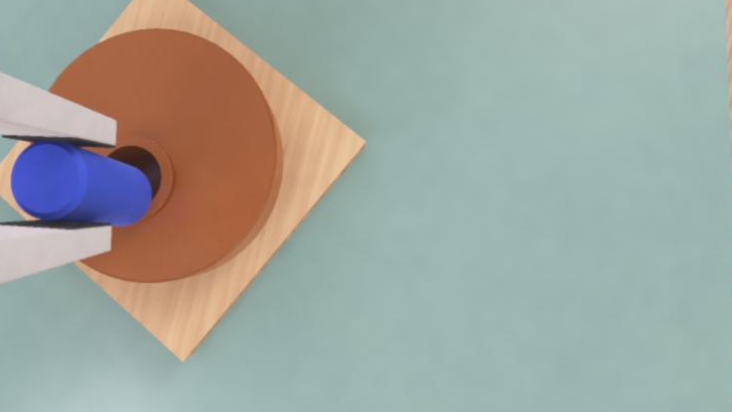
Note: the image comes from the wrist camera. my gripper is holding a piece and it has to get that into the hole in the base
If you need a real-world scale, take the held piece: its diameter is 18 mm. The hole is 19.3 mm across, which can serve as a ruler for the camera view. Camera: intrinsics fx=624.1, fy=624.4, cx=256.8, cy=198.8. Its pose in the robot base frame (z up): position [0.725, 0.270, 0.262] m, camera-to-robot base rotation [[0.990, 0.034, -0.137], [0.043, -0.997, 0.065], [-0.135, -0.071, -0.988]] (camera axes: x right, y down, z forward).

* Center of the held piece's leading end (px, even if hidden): [123, 195]
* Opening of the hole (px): [130, 177]
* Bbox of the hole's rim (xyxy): [99, 145, 161, 210]
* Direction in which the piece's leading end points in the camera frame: [0.13, 0.07, 0.99]
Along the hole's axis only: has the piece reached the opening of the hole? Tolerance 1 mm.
Yes
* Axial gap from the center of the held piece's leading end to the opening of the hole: 0.3 mm
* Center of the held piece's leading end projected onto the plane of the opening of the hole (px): [124, 195]
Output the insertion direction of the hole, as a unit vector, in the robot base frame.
[0.00, 0.00, -1.00]
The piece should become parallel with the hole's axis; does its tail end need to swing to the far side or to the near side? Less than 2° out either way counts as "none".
none
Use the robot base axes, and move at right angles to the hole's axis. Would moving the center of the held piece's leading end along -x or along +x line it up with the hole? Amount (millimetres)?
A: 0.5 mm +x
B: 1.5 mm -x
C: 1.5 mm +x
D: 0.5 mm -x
C
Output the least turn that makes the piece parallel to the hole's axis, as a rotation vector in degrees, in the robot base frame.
[0, 0, 0]
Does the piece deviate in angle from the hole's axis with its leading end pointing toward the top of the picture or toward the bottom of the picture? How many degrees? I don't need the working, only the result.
0°
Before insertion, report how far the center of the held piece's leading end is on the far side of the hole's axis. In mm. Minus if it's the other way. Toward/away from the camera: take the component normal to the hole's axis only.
0.3
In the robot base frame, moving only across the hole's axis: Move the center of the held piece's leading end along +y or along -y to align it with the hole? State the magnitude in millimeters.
+y, 5.4 mm
